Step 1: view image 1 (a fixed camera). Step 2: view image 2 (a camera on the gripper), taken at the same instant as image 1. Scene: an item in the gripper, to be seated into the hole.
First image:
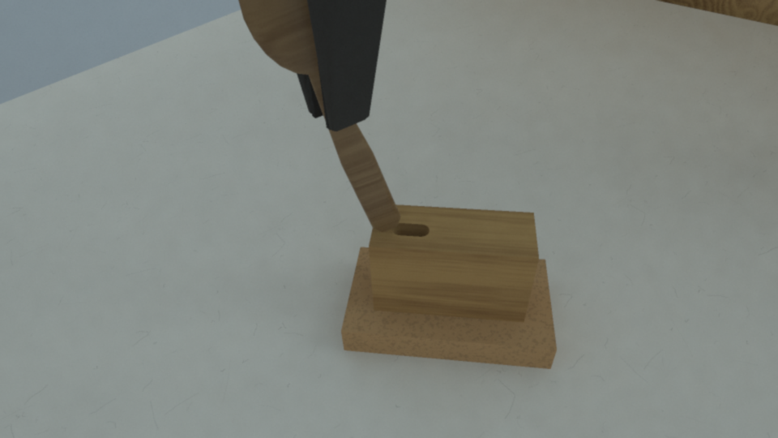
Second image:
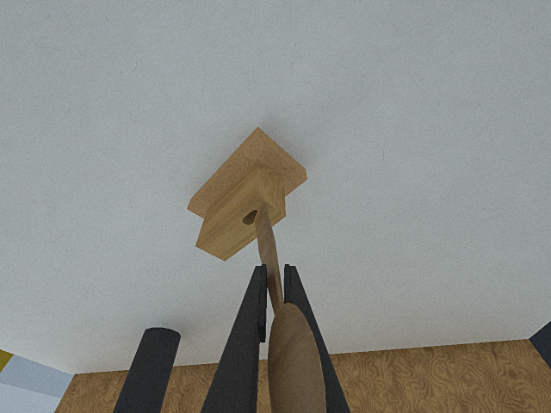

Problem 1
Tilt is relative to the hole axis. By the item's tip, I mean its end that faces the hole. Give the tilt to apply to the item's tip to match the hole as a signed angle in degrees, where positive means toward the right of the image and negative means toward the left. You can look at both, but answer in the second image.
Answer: +7°

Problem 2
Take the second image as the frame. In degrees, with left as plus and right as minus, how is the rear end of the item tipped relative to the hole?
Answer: -7°

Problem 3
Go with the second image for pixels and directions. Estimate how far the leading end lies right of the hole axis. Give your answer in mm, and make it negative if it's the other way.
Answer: 5

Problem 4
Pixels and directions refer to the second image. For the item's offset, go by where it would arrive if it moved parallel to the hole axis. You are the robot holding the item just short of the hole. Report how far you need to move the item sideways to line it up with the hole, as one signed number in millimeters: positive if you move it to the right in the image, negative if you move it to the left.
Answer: -5 mm

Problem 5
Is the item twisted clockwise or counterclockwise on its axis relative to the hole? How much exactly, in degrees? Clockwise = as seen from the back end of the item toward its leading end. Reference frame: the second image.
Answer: counterclockwise, 17°

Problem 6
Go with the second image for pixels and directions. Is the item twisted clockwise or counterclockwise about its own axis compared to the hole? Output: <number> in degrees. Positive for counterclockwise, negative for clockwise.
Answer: 17

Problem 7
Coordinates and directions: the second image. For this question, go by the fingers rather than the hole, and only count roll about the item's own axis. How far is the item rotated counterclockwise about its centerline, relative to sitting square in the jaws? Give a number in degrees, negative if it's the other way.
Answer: -25

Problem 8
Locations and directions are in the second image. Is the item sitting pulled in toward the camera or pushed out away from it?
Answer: Pulled in toward the camera, 8 mm.

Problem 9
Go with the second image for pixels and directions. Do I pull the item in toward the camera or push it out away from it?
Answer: Push it out away from the camera, 8 mm.

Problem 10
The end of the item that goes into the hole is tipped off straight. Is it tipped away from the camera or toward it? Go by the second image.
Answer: away

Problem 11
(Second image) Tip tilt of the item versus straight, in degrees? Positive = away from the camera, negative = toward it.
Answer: +15°
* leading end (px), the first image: (389, 227)
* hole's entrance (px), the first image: (410, 229)
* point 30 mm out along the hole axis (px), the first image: (410, 175)
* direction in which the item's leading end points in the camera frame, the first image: [0.31, 0.68, 0.66]
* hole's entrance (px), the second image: (251, 217)
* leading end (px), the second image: (260, 211)
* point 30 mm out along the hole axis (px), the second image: (247, 253)
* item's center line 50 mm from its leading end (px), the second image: (269, 260)
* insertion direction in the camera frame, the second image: [0.00, -0.66, 0.75]
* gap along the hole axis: 1 mm
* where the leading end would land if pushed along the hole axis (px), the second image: (260, 209)
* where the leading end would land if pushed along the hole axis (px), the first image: (389, 229)
